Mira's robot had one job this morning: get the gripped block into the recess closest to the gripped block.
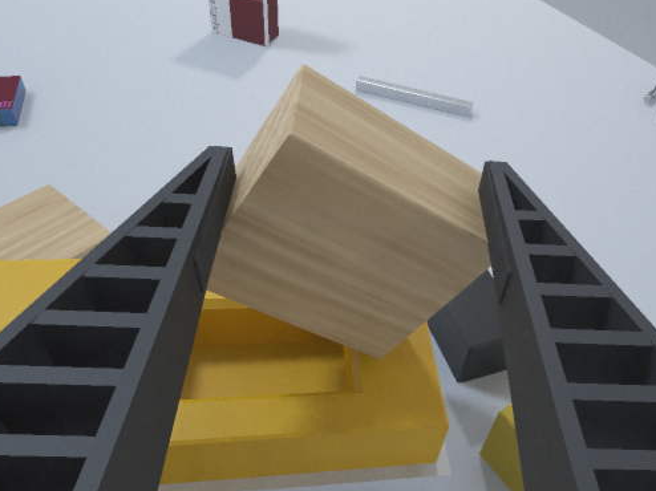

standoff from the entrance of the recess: 13.9 mm
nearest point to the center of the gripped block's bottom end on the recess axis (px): (244, 309)
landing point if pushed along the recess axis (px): (296, 318)
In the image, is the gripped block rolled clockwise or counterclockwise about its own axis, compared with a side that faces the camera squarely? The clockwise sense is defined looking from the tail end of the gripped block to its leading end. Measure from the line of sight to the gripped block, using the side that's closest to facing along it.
counterclockwise
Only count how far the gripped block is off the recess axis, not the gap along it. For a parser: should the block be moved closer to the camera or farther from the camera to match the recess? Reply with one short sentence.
It should be moved closer to the camera.
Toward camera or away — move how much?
7.1 mm toward the camera.
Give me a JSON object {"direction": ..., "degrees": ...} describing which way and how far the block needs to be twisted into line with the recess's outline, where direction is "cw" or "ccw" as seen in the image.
{"direction": "ccw", "degrees": 7}
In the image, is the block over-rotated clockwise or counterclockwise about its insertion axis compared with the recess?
clockwise
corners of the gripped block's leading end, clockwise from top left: (211, 206), (377, 283), (378, 358), (188, 282)
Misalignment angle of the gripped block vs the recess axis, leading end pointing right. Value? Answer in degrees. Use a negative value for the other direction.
-29
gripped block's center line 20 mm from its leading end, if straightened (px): (294, 224)
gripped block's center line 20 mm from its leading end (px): (338, 234)
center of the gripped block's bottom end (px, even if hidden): (295, 283)
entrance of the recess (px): (248, 344)
